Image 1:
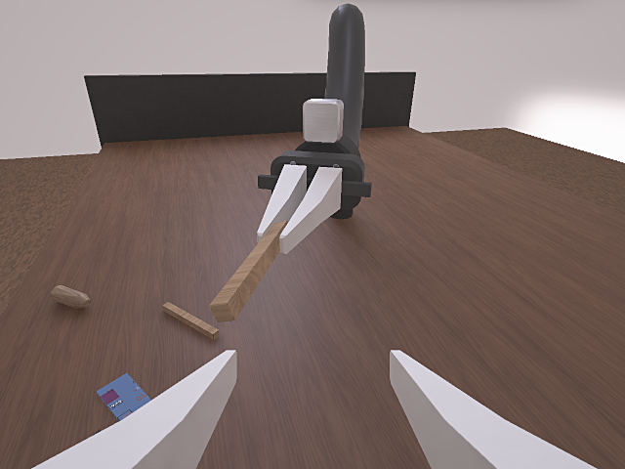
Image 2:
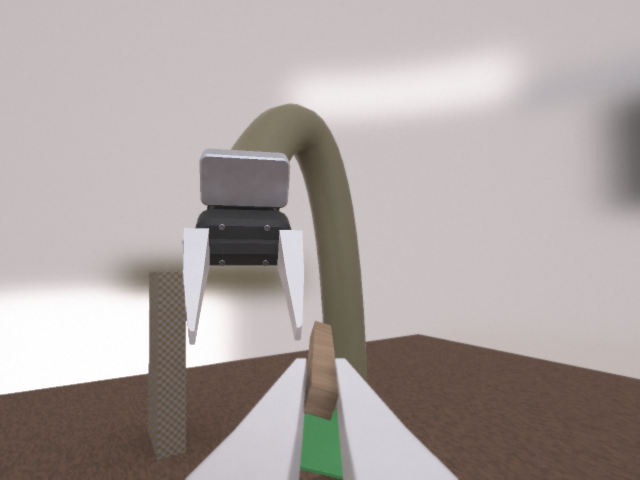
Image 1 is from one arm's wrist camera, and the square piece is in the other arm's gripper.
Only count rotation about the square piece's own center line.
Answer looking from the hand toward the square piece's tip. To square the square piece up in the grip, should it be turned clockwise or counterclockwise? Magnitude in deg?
18 degrees counterclockwise
